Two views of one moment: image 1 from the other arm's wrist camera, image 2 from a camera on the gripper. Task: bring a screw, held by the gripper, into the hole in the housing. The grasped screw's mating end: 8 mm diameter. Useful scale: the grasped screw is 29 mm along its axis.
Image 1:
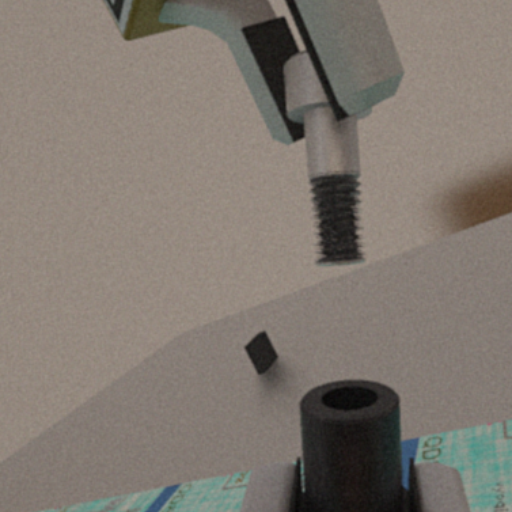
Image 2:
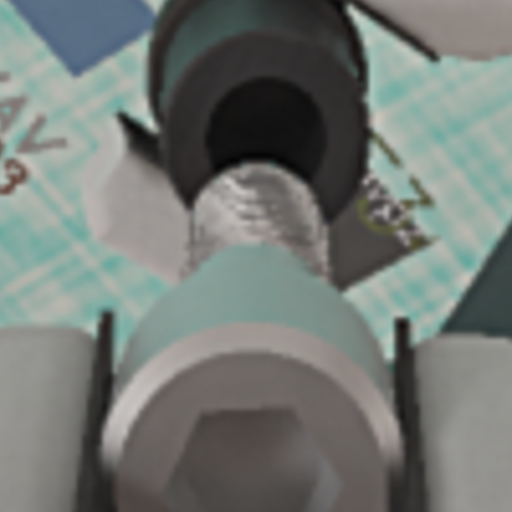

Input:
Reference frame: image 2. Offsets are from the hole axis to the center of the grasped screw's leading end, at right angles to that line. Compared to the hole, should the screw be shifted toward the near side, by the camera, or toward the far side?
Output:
Toward the far side, 1 mm.
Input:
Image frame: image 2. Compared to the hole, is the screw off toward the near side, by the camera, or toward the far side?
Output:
Toward the near side, 1 mm.
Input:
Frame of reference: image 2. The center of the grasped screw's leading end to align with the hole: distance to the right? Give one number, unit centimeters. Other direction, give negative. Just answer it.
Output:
+0.1
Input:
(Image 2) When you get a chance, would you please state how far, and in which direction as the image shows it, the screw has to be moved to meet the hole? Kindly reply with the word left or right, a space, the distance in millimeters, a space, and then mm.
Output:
right 1 mm
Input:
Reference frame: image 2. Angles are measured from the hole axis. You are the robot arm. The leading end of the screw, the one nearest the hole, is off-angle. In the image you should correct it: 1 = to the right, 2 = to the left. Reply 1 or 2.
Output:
2
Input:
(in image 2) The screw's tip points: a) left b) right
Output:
b
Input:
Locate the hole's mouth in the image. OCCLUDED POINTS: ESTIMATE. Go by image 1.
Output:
x=349, y=397
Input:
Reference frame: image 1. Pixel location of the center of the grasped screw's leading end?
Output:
x=340, y=263
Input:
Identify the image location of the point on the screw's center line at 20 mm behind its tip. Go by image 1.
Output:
x=331, y=127
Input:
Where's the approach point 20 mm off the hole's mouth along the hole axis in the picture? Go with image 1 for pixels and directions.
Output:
x=343, y=264
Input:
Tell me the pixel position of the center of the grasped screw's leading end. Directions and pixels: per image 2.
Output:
x=256, y=232
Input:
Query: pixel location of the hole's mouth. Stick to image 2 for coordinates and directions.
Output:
x=266, y=138
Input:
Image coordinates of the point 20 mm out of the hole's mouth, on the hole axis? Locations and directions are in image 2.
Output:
x=281, y=239
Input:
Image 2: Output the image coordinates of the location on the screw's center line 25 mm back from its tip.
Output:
x=252, y=437
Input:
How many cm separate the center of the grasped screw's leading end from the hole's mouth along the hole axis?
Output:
2.0 cm
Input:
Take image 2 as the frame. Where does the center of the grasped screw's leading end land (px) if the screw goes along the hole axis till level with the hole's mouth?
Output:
x=246, y=132
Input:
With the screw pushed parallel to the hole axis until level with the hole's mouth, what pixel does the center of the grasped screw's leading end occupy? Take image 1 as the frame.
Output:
x=346, y=393
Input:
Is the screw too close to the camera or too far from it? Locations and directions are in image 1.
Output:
Too far
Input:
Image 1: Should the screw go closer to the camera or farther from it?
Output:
Closer
